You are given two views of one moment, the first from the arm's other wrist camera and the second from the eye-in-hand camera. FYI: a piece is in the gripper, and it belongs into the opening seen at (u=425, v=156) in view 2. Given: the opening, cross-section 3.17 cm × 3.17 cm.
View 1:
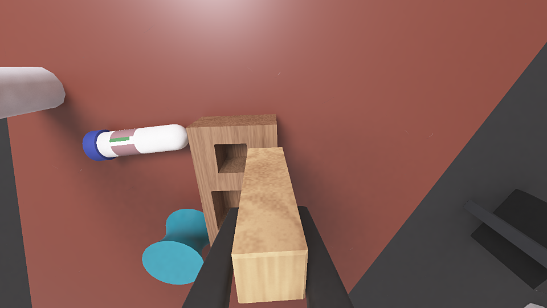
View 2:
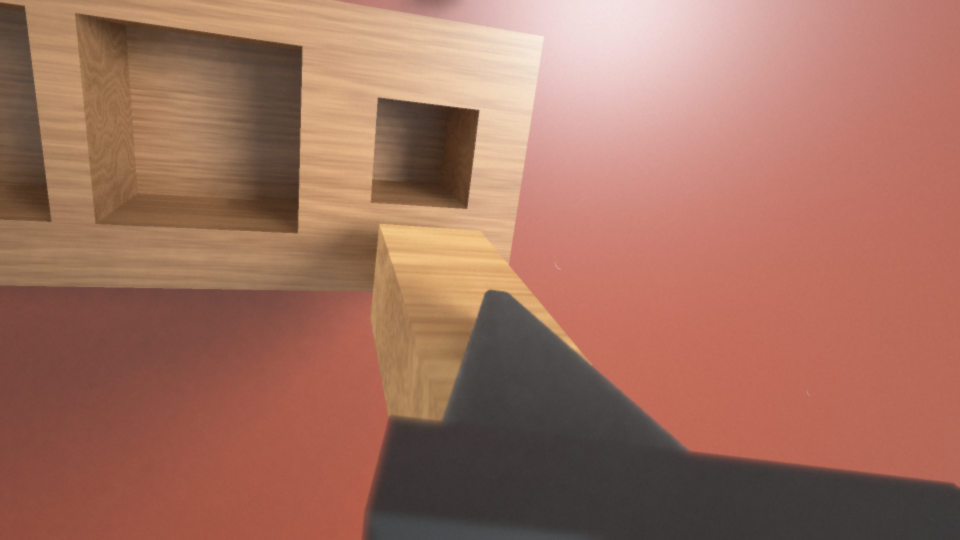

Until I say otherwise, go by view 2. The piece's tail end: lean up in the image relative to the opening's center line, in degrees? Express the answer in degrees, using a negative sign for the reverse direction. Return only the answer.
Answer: -3
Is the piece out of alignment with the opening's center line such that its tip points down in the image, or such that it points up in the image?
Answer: up
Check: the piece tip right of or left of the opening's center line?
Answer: left
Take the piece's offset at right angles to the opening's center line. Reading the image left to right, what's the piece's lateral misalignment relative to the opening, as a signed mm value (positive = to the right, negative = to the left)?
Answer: -4 mm
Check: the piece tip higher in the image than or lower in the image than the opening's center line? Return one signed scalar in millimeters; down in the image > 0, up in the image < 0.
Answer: 34
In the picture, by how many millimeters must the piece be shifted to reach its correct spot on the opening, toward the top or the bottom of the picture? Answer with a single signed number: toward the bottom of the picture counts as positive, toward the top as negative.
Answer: -34 mm
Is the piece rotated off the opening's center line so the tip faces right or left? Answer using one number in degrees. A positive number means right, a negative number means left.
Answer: 1
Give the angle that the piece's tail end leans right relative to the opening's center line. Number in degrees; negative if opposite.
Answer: -1
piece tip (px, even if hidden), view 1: (265, 162)
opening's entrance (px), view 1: (232, 158)
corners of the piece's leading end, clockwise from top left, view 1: (249, 149), (280, 147), (280, 175), (251, 176)
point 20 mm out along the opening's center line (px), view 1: (227, 167)
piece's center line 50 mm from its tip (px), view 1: (267, 193)
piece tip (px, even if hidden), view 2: (424, 273)
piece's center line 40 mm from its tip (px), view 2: (452, 335)
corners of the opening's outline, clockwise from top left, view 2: (377, 97), (479, 109), (467, 209), (370, 202)
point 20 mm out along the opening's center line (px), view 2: (438, 166)
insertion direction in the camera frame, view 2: [-0.27, -0.34, 0.90]
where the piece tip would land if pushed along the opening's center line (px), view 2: (416, 260)
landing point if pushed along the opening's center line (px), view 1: (266, 157)
